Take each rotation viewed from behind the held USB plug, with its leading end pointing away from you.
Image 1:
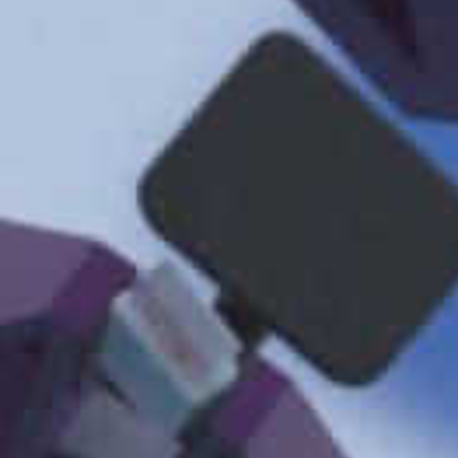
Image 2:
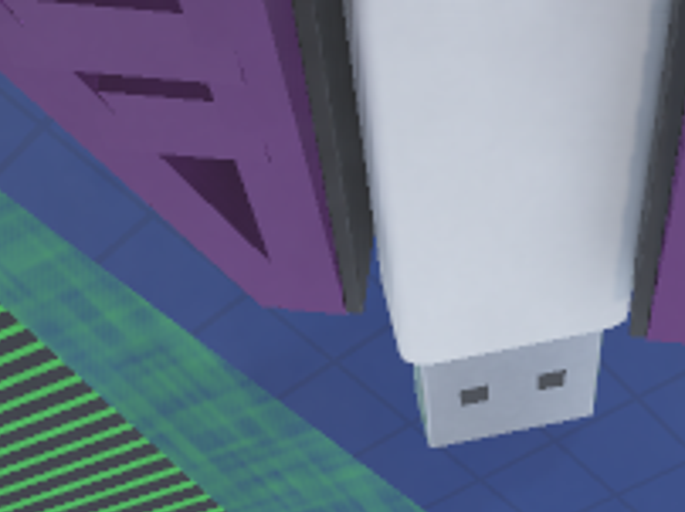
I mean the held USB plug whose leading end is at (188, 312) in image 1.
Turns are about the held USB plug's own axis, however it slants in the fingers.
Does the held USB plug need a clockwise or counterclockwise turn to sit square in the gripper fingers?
clockwise
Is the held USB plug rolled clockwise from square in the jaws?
no
